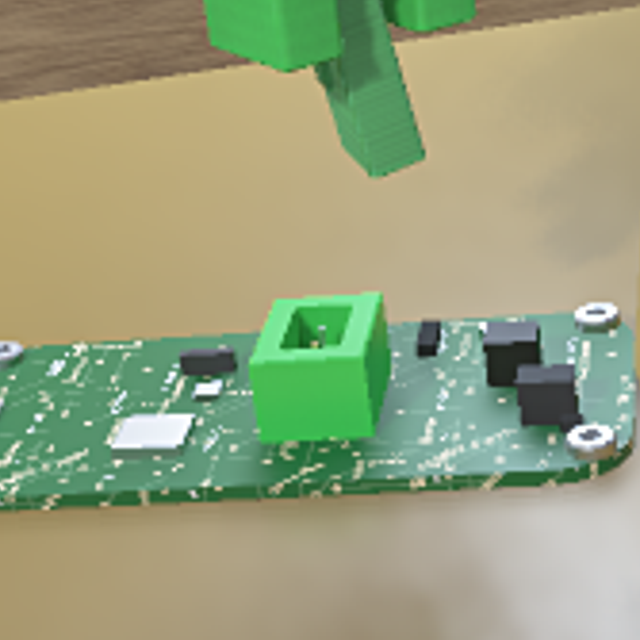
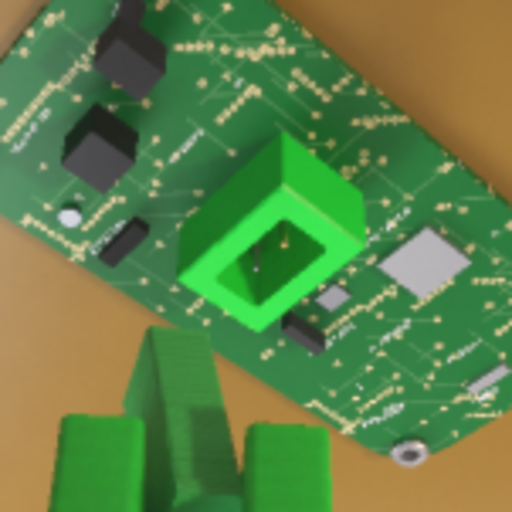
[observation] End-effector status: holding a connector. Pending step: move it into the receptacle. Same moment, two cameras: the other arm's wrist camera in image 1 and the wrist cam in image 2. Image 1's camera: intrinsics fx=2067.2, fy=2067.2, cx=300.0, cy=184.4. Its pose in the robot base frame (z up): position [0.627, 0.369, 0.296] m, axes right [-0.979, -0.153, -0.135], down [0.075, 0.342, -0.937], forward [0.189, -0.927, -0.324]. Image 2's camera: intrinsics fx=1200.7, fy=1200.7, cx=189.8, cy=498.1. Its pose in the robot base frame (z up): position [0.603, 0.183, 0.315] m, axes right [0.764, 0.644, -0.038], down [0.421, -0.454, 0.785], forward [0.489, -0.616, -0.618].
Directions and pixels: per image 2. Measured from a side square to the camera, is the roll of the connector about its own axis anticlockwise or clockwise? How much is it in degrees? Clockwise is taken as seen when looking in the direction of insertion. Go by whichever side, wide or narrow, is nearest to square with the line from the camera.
clockwise, 22°

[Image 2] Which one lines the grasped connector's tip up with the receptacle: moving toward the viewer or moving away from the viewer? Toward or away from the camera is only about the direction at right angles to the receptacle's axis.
away

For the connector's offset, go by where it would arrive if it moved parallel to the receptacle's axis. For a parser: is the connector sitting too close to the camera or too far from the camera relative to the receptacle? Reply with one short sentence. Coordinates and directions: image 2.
It is too close to the camera.

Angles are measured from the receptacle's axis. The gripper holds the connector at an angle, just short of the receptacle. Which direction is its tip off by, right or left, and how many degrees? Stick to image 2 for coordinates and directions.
Left, 10 degrees

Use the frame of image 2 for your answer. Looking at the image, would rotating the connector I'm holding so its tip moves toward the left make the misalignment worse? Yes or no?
Yes

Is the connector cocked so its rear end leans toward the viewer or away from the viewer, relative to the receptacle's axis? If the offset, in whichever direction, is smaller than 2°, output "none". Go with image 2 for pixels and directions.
none

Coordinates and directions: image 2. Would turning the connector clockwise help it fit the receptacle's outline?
Yes.

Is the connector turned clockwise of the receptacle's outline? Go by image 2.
No.

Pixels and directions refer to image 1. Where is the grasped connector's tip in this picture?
(384,153)

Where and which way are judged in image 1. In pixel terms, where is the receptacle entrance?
(316,326)

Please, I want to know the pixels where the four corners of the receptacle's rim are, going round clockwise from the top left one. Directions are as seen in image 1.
(294,307), (354,303), (340,346), (278,350)

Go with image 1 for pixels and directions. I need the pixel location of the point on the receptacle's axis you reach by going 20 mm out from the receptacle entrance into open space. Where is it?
(298,197)

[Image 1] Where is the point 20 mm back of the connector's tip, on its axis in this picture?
(346,28)

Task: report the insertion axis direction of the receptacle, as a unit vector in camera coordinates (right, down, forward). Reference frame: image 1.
[0.13, 0.94, 0.32]

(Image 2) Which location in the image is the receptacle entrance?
(270,264)

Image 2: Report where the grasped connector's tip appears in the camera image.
(164,368)

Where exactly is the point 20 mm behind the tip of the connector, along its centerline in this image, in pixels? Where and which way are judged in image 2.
(185,482)

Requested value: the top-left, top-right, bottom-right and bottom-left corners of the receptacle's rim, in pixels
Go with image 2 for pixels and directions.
(211,278), (284,216), (329,249), (256,309)

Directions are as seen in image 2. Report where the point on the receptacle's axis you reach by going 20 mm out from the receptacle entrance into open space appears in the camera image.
(270,362)

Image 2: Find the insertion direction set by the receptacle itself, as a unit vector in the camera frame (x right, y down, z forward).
[0.04, -0.79, 0.62]

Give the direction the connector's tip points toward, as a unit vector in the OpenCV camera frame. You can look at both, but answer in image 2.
[-0.14, -0.77, 0.62]

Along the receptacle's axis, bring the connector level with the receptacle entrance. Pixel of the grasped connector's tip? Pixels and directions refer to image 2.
(172,255)

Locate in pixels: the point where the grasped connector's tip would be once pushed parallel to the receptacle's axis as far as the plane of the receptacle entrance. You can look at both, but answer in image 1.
(402,298)

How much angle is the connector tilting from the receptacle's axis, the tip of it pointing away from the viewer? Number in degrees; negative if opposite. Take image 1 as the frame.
+6
